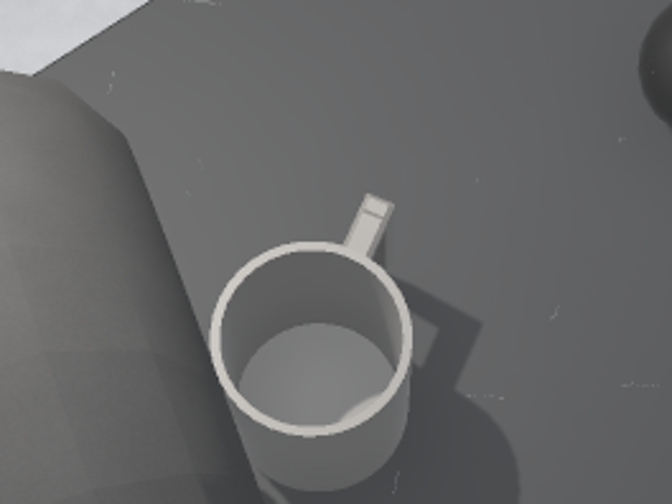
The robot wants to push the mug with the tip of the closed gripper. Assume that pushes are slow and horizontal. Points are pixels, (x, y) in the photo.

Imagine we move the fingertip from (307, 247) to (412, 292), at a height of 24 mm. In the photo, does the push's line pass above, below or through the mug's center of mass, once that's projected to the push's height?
Above it

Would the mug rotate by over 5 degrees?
Yes.
